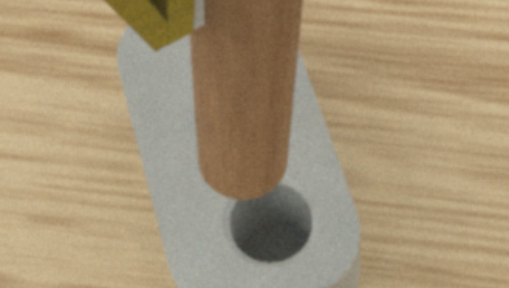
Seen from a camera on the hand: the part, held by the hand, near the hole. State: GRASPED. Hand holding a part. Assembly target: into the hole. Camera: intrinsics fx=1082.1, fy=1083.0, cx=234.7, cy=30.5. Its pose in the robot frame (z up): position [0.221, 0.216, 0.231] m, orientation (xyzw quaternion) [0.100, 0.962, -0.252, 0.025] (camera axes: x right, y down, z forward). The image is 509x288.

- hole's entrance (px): (270, 219)
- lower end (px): (242, 158)
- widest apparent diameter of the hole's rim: 84 px
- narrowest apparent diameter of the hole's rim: 80 px
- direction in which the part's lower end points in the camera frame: [0.00, 0.53, 0.85]
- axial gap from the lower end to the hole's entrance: 27 mm
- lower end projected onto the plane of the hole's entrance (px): (257, 218)

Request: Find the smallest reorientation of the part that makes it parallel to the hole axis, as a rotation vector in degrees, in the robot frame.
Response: [-2, 6, 0]

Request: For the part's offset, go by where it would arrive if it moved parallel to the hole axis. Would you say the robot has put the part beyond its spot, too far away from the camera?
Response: Yes

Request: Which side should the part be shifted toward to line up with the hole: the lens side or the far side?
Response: the lens side

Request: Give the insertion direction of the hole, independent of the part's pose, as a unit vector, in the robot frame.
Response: [0.00, 0.00, -1.00]

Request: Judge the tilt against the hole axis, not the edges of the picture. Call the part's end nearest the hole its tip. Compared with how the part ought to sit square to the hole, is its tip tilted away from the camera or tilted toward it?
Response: Toward it

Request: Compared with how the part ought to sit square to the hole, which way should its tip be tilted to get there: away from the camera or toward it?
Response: Away from the camera
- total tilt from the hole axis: 7°
